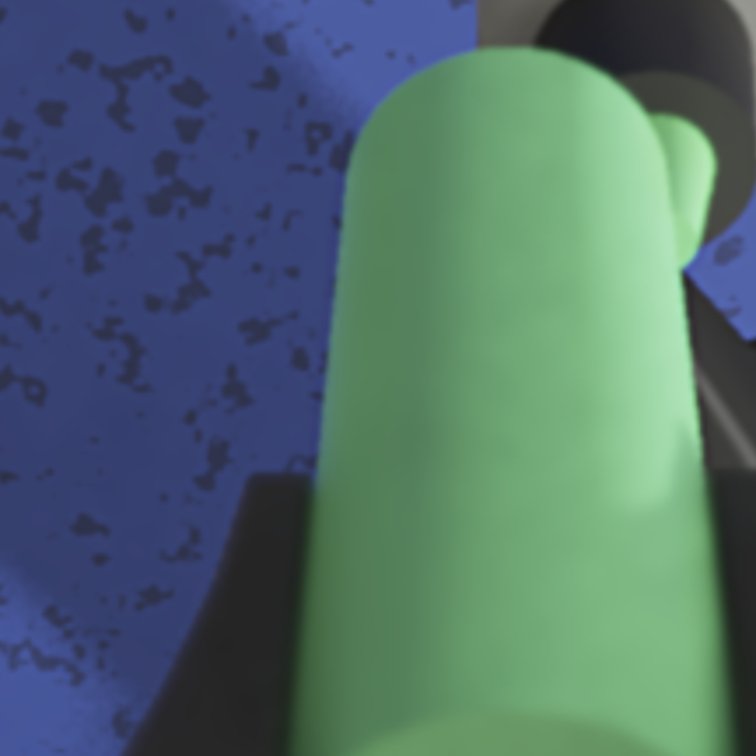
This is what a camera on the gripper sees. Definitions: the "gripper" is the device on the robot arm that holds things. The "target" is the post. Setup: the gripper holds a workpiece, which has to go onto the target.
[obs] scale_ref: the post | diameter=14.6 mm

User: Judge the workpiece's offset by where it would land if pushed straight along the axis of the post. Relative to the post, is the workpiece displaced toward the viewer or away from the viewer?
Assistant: Toward the viewer
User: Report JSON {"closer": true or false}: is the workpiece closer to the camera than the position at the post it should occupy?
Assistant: {"closer": true}
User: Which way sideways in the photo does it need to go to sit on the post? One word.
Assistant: right
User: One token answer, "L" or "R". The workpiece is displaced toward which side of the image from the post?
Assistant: L
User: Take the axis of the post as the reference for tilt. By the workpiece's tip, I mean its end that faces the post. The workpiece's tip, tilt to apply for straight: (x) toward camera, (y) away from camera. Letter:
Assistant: x
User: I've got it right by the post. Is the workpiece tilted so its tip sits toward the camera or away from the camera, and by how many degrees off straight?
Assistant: Tip away from the camera, 2°
